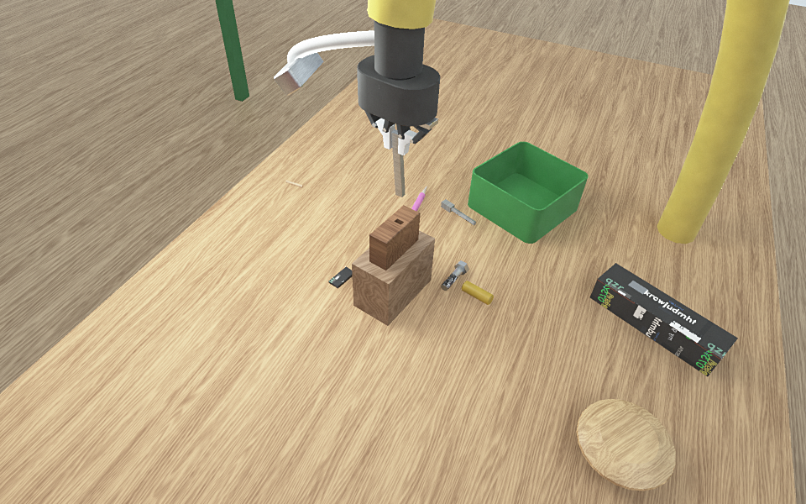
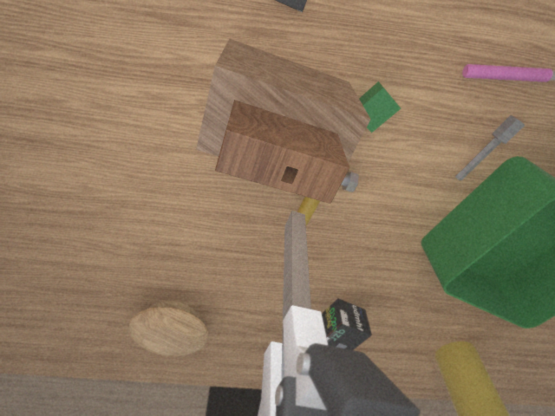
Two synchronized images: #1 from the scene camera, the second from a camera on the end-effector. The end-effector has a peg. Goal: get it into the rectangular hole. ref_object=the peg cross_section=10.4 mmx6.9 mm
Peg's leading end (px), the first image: [400, 194]
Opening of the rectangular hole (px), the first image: [399, 221]
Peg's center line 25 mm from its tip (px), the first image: [399, 178]
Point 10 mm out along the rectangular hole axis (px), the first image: [399, 215]
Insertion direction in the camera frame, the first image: [-0.03, 0.72, 0.70]
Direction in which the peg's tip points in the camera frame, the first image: [0.04, 0.71, 0.71]
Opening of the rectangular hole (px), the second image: [289, 175]
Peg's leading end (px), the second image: [294, 220]
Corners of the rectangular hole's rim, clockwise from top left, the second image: [286, 166], [298, 169], [292, 184], [280, 181]
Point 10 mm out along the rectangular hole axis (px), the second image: [290, 184]
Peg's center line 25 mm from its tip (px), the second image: [295, 254]
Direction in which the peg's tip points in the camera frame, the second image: [0.03, -0.53, 0.85]
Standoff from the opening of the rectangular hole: 43 mm
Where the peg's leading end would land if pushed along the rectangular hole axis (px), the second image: [291, 175]
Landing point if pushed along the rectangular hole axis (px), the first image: [399, 221]
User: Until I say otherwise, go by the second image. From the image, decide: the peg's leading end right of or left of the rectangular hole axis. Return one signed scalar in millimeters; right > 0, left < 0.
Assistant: 1
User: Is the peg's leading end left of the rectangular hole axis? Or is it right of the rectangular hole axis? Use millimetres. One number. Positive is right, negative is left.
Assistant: 1
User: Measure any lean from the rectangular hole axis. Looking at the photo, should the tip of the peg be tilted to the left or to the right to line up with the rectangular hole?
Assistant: To the left.
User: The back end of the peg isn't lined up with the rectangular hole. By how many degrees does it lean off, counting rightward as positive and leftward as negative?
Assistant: -2°
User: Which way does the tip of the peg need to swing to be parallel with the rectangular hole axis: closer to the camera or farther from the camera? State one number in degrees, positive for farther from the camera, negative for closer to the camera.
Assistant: -4
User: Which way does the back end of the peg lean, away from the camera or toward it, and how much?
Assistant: Toward the camera, 4 degrees.
